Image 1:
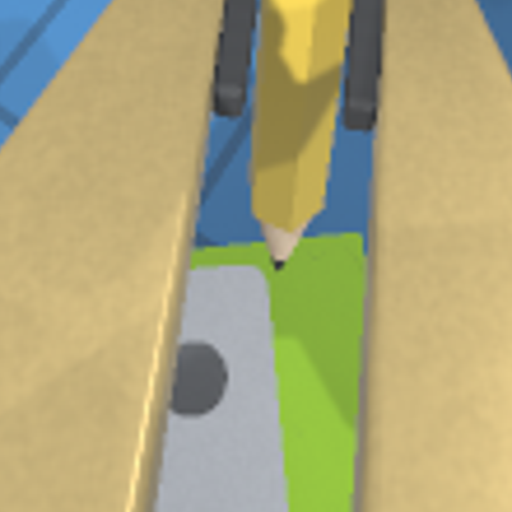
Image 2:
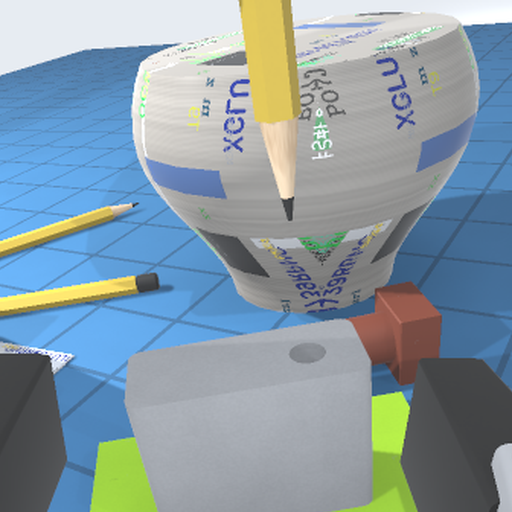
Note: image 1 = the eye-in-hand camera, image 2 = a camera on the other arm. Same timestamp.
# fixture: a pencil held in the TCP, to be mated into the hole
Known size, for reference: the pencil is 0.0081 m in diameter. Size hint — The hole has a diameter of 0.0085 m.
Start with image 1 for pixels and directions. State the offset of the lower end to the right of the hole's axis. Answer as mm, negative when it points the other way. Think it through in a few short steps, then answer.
Lower end at [278, 267], hole at [193, 378]
Gap along the axis ≈ 35.6 mm
Pushed straight in, it lands at [258, 391]
Its miss has a component of 66.3 px to the right
Scale that way ≈ 8.02 px/mm
Offset = 66.3 / 8.02 = 8.3 mm
=> 8.3
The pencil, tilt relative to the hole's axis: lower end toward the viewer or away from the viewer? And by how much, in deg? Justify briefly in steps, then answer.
If it were straight, the pencil would be seen about 23° from end-on
It's seen about 21° from end-on
Its tail end leans 23 - 21 = 2° toward the viewer, so its lower end points away from the viewer
=> away, 2 degrees
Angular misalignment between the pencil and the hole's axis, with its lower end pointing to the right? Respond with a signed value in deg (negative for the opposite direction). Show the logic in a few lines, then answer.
Lower end at [278, 267]
50 mm back along its center line: [302, 27]
If it were straight, that would be at [318, 16]
The difference has a component of 14.6 px to the left
At about 11.58 px/mm, that's 14.6 / 11.58 = 1.3 mm
Its tail end leans asin(1.3 / 50) = 1° that way, so its lower end points to the right
=> 1
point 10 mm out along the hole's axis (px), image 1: [195, 346]
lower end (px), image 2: [290, 220]
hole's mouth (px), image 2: [307, 352]
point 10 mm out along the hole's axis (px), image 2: [304, 315]
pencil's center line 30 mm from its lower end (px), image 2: [269, 41]
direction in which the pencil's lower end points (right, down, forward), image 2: [0.15, 0.82, 0.55]
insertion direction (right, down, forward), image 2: [0.13, 0.81, 0.58]
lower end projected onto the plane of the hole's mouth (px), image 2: [304, 373]
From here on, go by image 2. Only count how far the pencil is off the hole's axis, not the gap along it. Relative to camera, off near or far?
Near
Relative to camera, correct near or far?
Far
